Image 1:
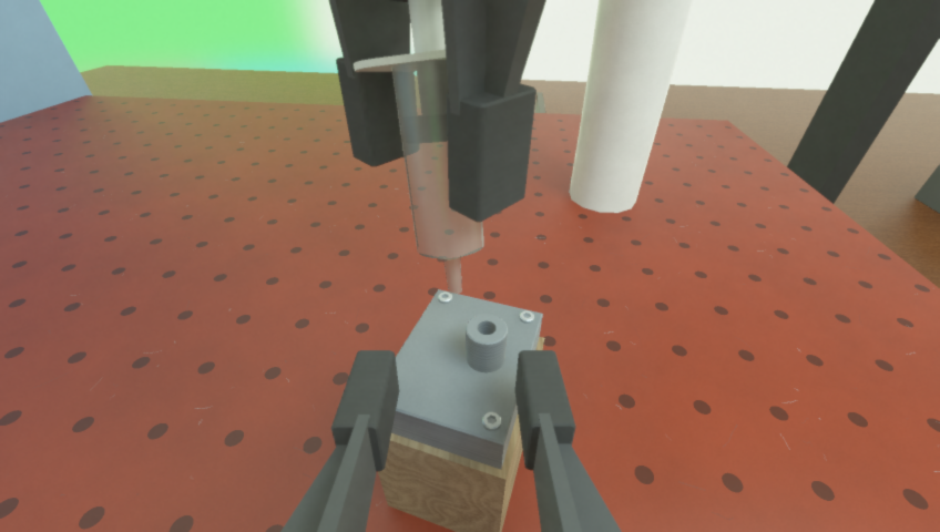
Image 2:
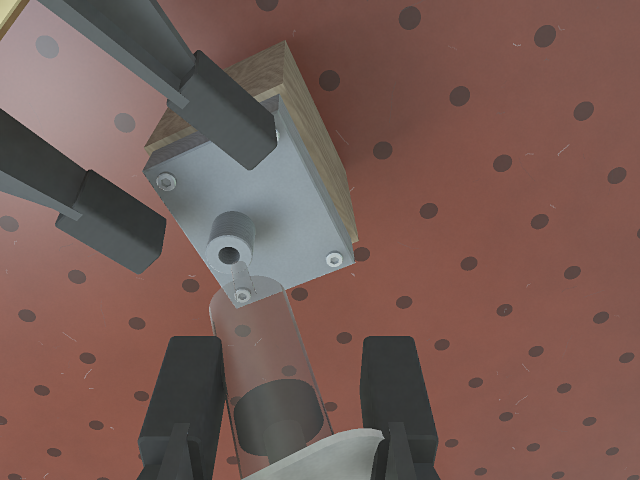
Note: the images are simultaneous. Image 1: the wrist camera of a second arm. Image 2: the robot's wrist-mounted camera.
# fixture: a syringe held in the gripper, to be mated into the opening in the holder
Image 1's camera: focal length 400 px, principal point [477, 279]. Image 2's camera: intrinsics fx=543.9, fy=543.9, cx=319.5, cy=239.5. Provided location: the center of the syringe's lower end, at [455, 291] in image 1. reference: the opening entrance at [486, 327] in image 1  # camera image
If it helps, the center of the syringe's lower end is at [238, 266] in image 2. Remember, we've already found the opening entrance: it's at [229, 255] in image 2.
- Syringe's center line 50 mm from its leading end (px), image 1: [436, 109]
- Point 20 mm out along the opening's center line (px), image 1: [488, 281]
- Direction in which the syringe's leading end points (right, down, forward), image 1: [0.07, 0.92, 0.40]
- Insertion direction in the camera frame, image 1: [-0.01, 0.78, 0.63]
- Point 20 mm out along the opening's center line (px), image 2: [221, 297]
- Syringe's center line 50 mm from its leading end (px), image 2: [283, 436]
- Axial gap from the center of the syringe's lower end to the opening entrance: 18.9 mm
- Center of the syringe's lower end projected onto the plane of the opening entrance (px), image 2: [244, 229]
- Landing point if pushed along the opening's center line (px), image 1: [456, 334]

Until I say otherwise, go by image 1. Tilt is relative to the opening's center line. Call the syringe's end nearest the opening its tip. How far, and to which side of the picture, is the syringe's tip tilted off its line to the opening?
5° to the right

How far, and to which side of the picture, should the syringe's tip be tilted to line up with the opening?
5° to the left

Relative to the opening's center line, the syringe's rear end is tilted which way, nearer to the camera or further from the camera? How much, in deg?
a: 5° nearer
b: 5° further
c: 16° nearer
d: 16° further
d

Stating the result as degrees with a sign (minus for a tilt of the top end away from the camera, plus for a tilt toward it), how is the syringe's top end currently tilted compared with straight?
-16°

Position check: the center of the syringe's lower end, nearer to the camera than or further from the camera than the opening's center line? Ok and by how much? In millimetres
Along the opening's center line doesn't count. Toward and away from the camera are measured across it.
Nearer, 3.2 mm

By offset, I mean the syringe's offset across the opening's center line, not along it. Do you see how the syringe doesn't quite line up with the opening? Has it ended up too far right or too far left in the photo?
It's ended up too far left.

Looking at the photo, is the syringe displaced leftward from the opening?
Yes

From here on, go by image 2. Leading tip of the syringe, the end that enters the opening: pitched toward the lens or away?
Toward the lens

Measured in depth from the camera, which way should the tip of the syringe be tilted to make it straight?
Away from the camera
